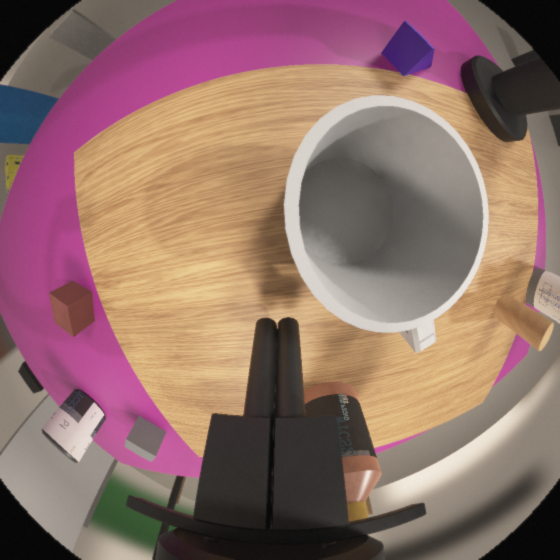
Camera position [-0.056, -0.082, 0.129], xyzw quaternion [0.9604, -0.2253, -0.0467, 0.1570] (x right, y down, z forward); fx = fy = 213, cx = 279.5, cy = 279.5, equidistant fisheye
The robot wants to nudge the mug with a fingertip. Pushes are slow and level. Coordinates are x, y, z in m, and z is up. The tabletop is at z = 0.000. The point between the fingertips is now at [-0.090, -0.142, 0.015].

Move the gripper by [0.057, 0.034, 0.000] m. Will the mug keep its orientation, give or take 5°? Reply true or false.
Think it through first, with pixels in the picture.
The push goes from [277, 326] to [342, 237].
In the picture, it goes mostly up.
The center of mass is at [367, 223]. Projected to the push's height, it's at [355, 221].
The push's line passes through the center of mass.
Pushing up, through the center of mass, slides it with almost no turn.
Answer: true
